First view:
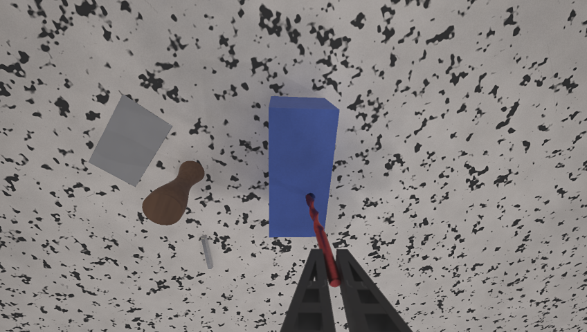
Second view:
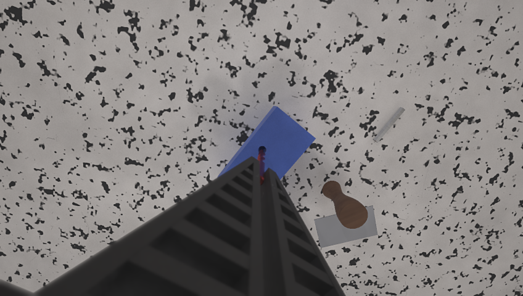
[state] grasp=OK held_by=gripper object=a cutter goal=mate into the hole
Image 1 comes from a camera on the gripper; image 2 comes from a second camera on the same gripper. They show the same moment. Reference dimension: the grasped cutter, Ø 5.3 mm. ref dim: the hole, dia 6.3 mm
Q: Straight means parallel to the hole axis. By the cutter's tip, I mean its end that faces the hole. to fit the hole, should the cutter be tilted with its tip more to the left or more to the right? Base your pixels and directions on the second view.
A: left
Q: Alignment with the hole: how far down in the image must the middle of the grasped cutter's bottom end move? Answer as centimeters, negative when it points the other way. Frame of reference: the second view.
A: -0.17
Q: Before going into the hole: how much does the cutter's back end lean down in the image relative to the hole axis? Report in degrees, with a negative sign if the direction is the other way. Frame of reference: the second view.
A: -1
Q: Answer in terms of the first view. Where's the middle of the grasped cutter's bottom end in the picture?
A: (309, 197)
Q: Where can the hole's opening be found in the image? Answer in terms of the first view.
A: (310, 197)
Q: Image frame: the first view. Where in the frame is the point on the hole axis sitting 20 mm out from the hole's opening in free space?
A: (314, 216)
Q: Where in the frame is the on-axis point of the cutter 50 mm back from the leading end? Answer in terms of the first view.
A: (328, 258)
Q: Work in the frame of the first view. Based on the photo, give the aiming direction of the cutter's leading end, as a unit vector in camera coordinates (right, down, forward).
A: [-0.10, -0.41, 0.91]
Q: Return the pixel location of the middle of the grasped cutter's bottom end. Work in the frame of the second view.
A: (262, 152)
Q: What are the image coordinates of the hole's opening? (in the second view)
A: (262, 150)
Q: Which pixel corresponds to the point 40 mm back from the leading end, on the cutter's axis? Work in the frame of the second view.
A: (260, 167)
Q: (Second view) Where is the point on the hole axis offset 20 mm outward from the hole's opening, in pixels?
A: (262, 156)
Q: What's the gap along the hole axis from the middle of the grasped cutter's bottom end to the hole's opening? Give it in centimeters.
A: 0.18 cm
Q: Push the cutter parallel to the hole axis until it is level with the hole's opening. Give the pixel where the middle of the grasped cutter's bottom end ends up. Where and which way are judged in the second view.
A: (262, 152)
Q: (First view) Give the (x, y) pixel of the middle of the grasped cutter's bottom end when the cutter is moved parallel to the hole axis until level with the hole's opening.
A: (308, 195)
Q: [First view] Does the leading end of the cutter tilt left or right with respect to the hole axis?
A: Left
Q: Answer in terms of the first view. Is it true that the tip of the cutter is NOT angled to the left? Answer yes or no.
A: no
